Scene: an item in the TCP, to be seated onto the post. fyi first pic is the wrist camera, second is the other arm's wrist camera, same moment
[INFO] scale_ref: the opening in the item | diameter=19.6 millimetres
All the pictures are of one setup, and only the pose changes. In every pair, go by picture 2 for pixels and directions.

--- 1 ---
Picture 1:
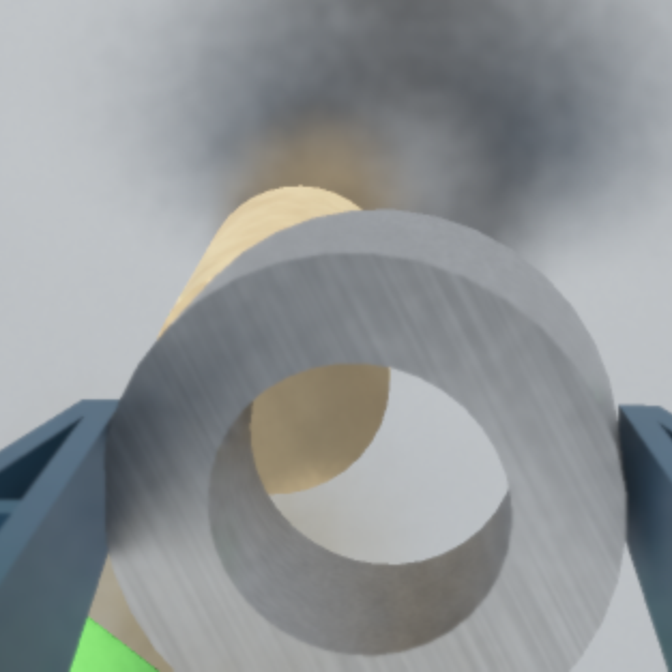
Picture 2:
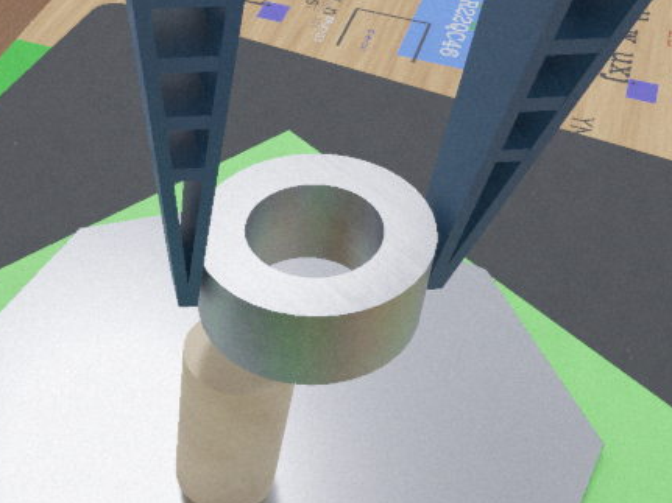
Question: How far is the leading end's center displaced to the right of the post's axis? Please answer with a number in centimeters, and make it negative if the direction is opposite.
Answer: 0.9
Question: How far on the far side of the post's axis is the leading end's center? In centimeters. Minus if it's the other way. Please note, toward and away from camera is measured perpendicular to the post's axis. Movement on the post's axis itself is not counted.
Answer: 0.2
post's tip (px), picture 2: (241, 351)

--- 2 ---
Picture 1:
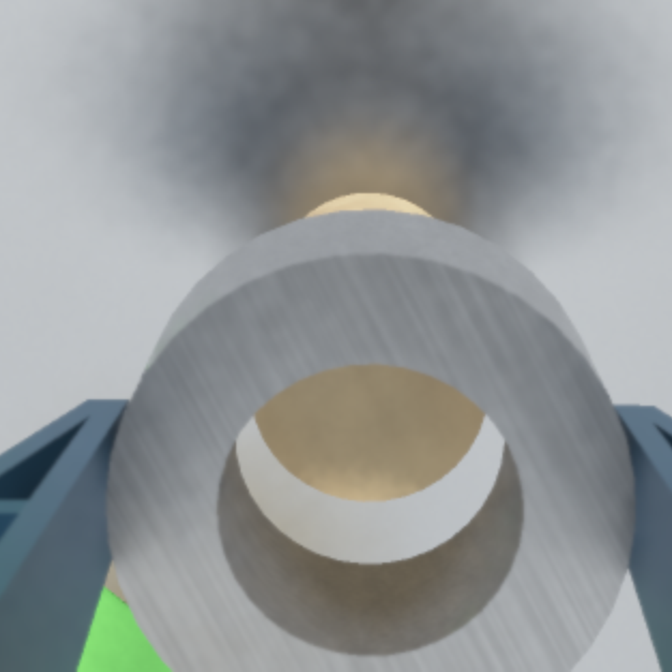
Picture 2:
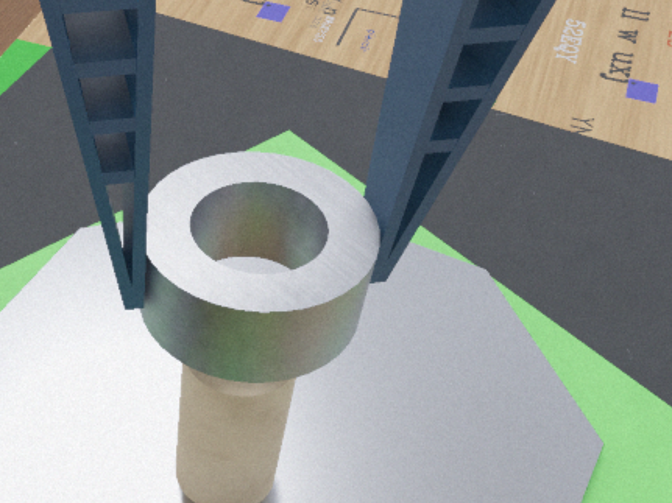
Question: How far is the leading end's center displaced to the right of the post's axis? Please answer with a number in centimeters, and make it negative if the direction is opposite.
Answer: 0.0
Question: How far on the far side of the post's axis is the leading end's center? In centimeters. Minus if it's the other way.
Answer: 0.0
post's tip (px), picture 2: (241, 351)

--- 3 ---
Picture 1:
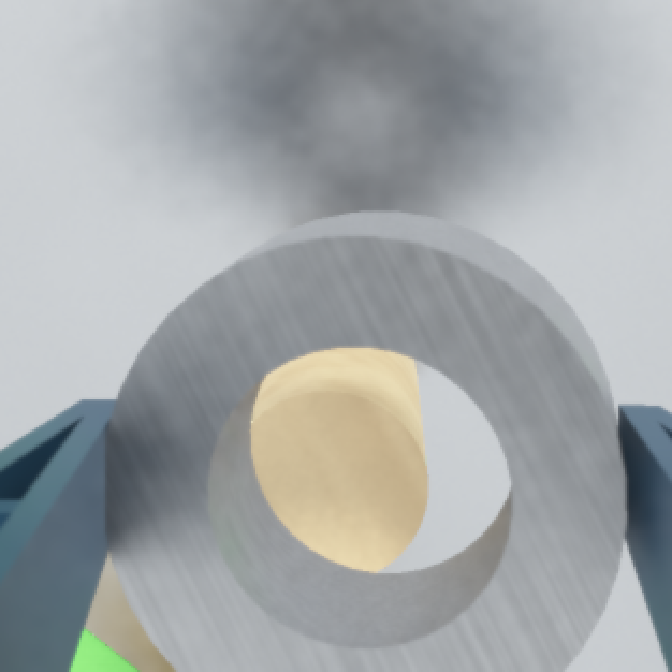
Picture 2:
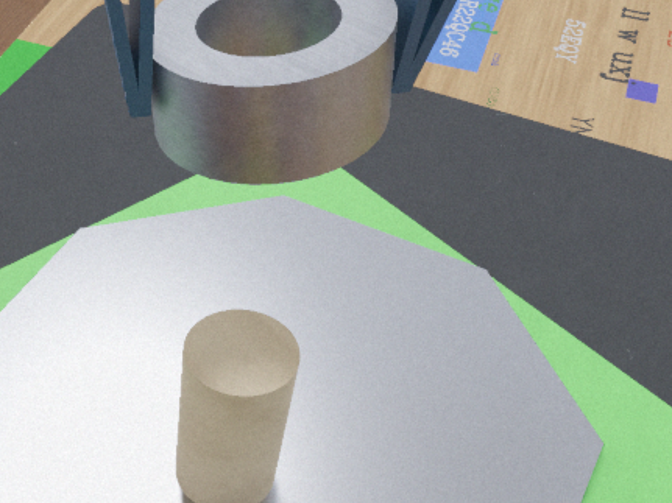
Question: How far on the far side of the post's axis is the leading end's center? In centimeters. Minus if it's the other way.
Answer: 1.7
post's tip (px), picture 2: (241, 351)

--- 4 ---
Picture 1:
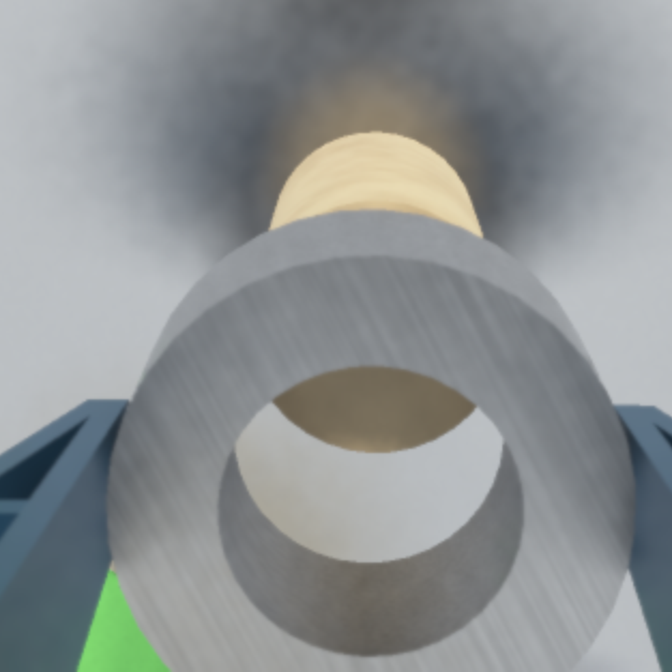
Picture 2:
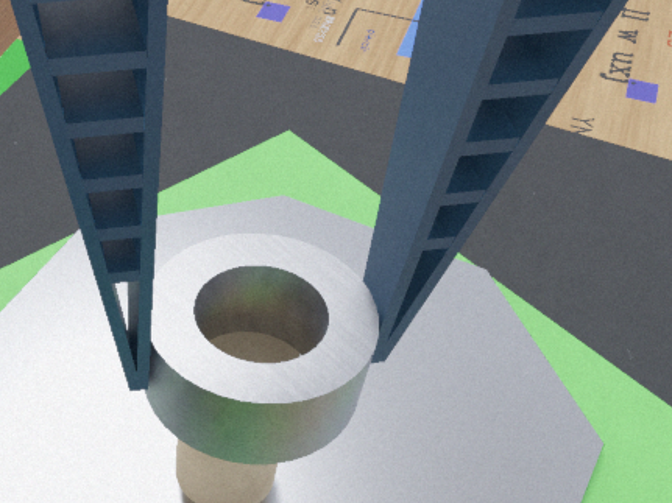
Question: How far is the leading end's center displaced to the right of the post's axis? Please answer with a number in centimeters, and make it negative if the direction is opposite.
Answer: 0.2
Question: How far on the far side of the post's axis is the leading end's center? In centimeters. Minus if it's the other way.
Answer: -0.7
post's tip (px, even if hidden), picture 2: (241, 351)
